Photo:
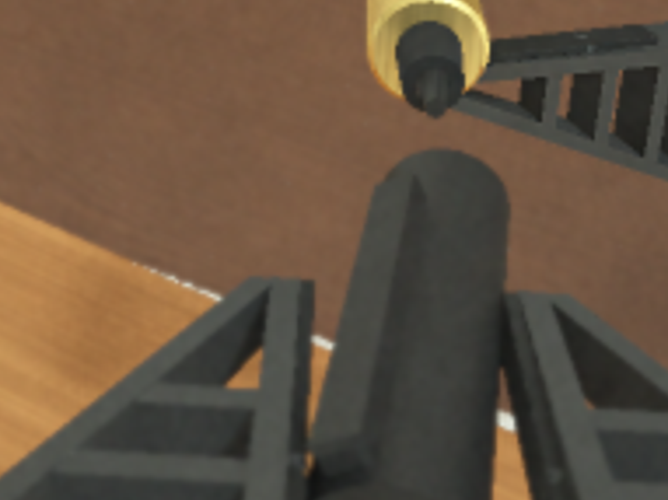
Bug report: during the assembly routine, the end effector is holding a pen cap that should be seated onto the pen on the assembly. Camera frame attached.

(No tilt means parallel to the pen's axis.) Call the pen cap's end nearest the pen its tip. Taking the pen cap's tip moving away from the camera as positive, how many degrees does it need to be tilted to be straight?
-2°
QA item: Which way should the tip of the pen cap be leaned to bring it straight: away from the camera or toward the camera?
The tip should be leaned 2° toward the camera.
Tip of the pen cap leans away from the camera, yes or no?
Yes
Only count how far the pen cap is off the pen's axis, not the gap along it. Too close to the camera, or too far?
Too far.
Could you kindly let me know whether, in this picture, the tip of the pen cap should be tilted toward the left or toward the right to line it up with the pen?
The tip should be tilted toward the left.
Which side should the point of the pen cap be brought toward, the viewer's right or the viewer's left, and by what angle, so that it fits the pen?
The viewer's left, 8°
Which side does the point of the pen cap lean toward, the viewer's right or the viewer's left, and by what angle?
The viewer's right, 8°
